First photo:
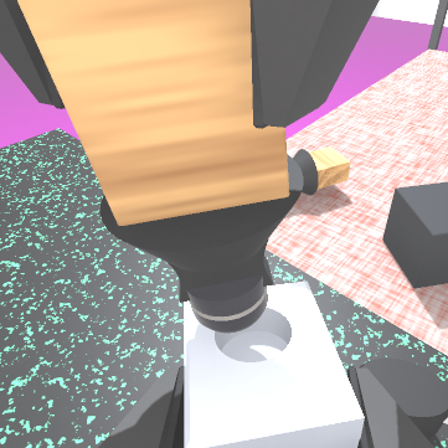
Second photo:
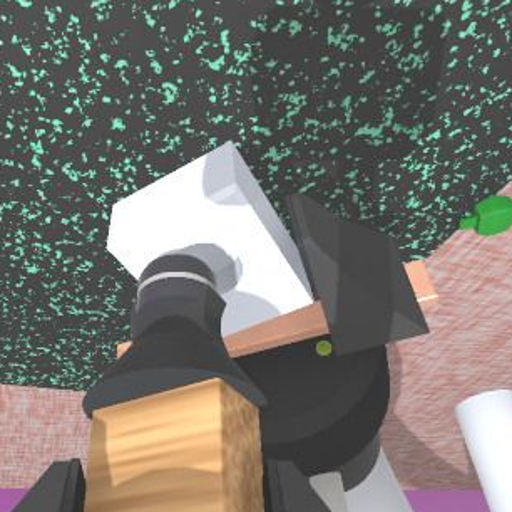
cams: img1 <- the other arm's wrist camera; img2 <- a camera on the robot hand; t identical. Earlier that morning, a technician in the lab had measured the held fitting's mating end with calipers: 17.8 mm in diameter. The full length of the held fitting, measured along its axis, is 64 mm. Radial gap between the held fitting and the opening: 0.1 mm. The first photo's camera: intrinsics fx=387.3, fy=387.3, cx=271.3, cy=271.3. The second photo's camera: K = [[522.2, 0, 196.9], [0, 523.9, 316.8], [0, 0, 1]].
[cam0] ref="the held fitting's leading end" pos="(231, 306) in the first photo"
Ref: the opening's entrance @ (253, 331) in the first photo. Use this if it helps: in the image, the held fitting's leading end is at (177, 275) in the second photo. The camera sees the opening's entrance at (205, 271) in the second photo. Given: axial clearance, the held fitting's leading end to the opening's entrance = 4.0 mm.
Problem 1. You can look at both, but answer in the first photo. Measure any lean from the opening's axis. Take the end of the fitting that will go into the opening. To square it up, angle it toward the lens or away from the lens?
Toward the lens
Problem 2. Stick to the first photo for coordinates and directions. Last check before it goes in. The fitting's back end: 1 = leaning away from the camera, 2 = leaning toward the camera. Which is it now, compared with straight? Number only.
2
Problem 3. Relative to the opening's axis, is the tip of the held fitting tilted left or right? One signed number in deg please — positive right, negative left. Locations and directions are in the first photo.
4
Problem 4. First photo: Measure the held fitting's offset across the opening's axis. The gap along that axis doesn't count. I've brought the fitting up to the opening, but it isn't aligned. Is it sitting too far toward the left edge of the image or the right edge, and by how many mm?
The left edge, 4.4 mm
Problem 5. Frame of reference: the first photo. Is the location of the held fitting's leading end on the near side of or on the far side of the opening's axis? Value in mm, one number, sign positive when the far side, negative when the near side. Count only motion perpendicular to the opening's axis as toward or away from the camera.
5.2
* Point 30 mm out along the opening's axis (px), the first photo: (243, 218)
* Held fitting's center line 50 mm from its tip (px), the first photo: (178, 84)
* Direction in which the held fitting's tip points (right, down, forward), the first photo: [0.08, 0.72, 0.69]
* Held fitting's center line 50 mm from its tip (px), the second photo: (173, 500)
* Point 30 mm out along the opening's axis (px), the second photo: (208, 376)
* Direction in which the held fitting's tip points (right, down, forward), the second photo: [-0.01, -0.84, 0.55]
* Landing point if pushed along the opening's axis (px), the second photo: (178, 263)
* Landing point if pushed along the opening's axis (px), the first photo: (233, 318)
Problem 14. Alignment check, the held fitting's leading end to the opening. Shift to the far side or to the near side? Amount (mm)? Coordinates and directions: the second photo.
Far side, 2.5 mm
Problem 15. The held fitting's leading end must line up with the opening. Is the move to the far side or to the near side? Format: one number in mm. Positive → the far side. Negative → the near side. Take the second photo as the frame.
2.5
